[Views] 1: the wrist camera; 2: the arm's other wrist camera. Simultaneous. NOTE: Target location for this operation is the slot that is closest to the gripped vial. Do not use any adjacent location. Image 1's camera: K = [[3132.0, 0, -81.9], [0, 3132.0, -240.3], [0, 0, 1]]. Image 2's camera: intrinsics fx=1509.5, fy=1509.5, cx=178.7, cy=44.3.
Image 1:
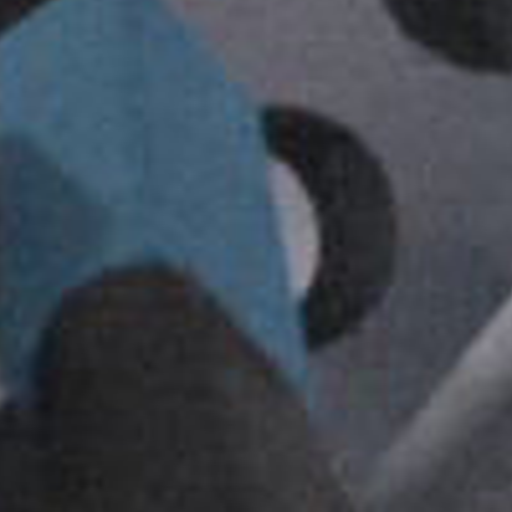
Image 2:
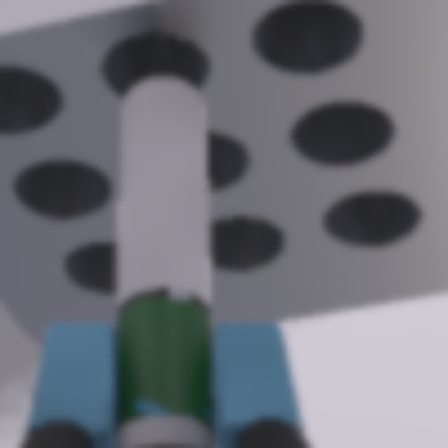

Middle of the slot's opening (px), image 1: [272, 230]
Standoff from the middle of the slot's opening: 5.3 mm
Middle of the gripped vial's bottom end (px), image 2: [163, 102]
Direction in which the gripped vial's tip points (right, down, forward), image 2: [-0.01, -0.73, 0.68]
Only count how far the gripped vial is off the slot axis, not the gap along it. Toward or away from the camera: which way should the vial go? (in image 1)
Toward the camera
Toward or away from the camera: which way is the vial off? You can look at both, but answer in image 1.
Away from the camera
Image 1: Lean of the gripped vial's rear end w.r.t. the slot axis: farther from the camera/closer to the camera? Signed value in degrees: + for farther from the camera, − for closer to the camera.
0
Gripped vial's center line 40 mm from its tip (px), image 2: [164, 390]
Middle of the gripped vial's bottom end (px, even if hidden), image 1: [229, 240]
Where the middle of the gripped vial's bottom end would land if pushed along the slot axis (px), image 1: [257, 241]
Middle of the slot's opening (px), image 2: [155, 71]
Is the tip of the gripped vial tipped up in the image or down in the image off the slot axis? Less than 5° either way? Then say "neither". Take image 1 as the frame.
neither
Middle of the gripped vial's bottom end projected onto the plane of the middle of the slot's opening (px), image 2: [163, 70]
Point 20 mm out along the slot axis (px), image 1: [155, 226]
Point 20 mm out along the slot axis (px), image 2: [155, 198]
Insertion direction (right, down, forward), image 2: [-0.01, -0.73, 0.68]
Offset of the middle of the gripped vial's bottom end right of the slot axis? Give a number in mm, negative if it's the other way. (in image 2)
1.0
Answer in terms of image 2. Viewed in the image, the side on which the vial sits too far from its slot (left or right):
Right
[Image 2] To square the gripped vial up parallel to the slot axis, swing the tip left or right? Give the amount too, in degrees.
0°
